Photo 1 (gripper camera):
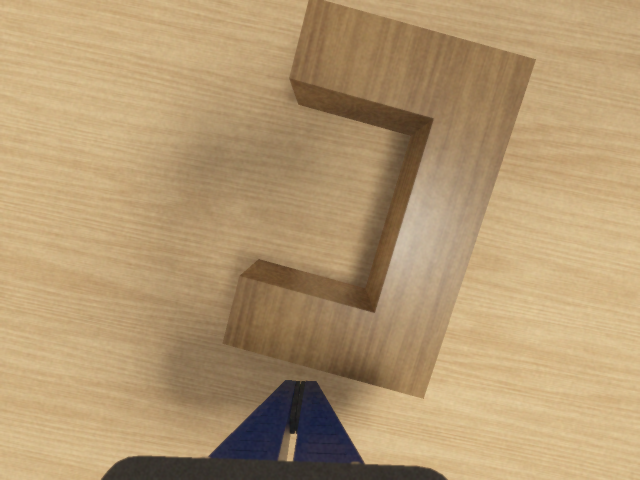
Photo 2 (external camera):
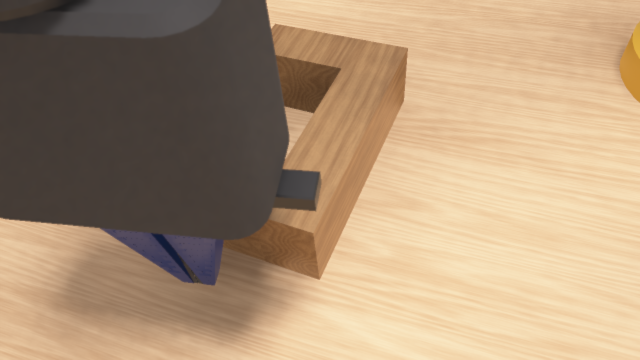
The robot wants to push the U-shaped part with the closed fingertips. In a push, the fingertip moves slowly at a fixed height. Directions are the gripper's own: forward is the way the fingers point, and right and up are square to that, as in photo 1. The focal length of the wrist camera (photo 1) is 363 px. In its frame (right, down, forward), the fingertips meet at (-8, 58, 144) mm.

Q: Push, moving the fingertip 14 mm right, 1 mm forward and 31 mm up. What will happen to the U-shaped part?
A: It slides along with almost no turn.

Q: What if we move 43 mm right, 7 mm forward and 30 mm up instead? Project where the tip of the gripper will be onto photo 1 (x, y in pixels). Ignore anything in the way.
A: (410, 312)
